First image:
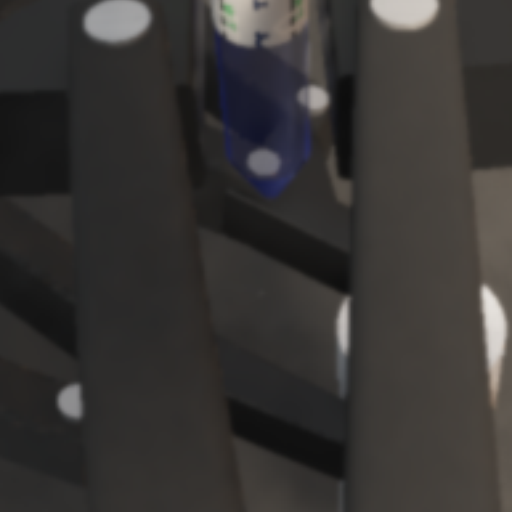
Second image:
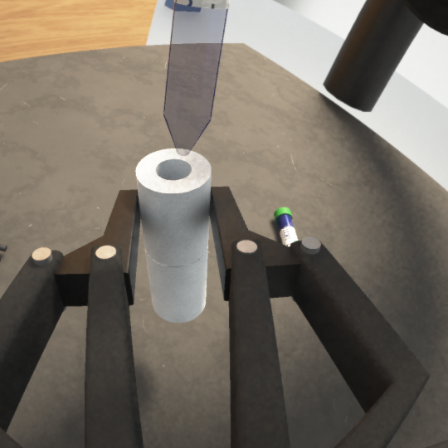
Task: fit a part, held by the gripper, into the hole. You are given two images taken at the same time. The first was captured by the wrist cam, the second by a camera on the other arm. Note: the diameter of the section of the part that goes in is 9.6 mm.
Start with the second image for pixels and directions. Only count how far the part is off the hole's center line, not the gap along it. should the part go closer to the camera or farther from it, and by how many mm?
farther from the camera, 19.5 mm
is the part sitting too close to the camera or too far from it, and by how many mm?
too close to the camera, 19.5 mm
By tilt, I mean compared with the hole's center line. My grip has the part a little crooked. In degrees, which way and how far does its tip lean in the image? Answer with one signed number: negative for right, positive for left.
6°
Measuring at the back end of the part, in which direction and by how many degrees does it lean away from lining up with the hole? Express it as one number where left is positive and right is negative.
-6°
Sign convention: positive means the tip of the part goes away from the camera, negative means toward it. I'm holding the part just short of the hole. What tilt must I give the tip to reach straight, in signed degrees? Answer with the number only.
4
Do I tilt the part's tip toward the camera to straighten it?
No.
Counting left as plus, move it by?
2.3 mm
